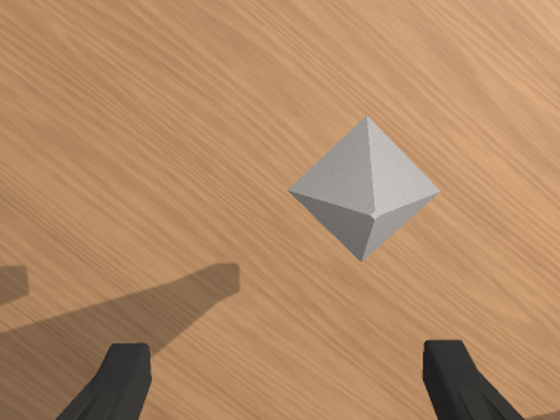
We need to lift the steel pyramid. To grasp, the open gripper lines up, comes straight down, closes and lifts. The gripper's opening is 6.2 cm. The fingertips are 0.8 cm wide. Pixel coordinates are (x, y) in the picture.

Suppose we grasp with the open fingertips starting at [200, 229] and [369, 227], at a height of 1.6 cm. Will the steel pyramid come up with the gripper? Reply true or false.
false
